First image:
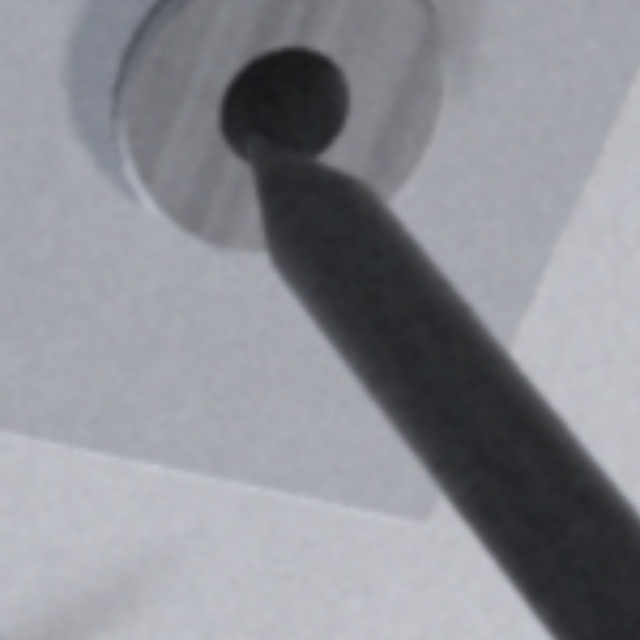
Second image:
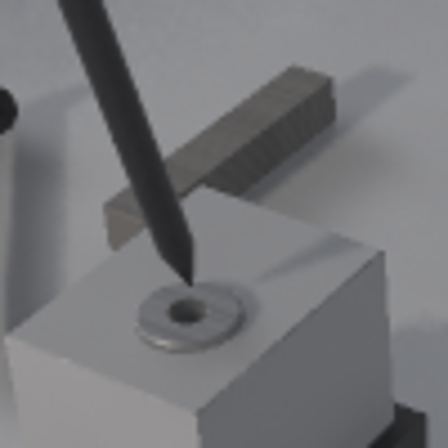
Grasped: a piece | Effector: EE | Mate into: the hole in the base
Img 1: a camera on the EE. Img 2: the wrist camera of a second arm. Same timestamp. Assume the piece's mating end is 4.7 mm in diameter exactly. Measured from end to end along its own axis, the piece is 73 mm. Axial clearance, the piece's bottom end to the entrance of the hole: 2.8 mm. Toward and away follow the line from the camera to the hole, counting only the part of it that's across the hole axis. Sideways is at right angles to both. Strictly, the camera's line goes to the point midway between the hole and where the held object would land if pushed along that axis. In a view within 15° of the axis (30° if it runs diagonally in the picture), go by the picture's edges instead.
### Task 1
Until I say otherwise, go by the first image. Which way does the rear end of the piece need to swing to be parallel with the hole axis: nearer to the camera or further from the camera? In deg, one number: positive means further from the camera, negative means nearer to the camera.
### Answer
-10
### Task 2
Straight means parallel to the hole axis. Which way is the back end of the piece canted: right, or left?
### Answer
It's canted right.
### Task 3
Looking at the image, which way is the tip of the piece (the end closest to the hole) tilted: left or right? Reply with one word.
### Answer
left
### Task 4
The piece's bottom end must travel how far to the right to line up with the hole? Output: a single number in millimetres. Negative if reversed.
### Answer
2
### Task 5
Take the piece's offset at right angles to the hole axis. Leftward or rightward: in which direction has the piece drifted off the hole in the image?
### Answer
Leftward
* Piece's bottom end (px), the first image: (255, 142)
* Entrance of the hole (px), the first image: (284, 109)
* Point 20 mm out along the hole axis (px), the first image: (385, 347)
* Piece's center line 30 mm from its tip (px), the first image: (602, 585)
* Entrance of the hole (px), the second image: (188, 311)
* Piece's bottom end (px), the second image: (190, 284)
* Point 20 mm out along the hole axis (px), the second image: (170, 172)
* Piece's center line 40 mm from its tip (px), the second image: (93, 35)
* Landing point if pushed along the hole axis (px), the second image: (193, 303)
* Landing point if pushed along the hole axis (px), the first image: (243, 111)
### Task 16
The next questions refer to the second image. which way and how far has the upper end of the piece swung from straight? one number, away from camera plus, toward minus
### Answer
-9°
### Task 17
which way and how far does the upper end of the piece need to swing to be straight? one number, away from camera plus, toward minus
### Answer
+9°
